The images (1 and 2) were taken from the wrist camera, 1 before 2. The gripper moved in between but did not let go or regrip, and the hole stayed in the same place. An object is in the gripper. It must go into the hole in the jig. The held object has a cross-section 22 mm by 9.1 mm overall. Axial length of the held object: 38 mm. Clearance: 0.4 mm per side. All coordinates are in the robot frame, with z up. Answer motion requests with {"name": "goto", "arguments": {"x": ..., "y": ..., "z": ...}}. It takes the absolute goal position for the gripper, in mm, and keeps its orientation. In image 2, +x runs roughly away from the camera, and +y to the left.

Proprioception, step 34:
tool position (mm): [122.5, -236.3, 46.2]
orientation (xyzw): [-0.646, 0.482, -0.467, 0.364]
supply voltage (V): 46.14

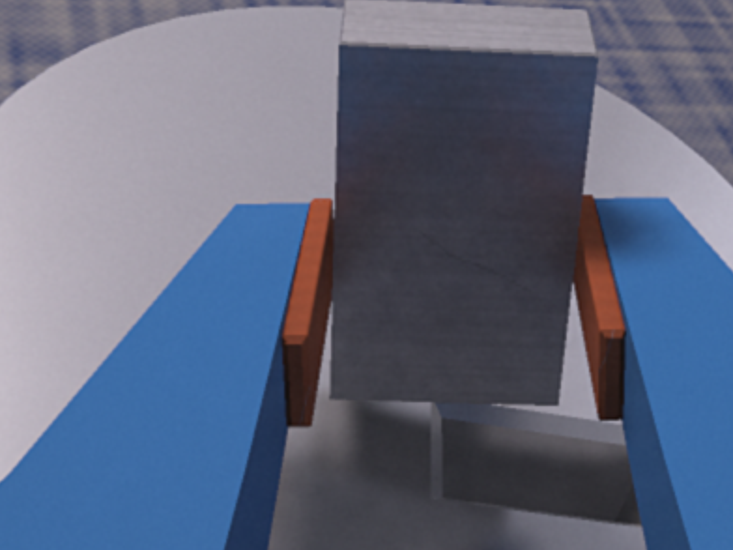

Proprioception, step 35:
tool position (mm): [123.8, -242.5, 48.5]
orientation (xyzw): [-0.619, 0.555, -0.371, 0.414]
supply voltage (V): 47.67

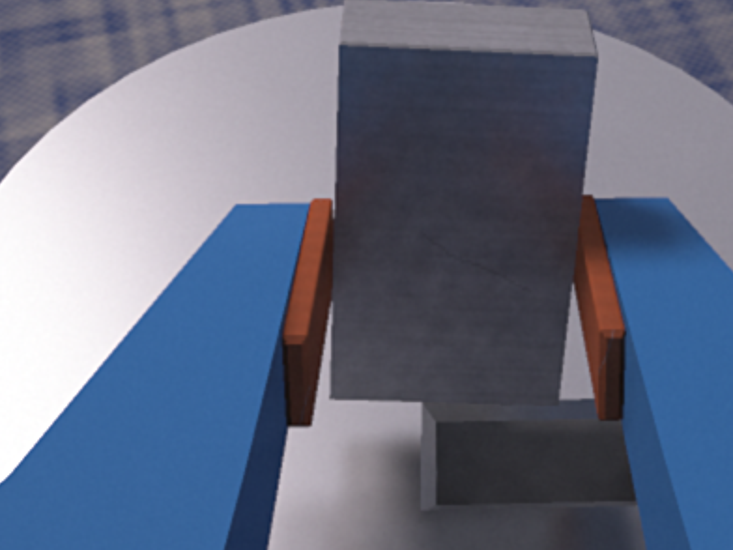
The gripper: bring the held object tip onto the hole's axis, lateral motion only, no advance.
{"name": "goto", "arguments": {"x": 121.7, "y": -253.2, "z": 48.5}}
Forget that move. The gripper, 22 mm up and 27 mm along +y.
{"name": "goto", "arguments": {"x": 123.8, "y": -215.5, "z": 70.5}}
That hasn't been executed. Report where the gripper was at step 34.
[122.5, -236.3, 46.2]
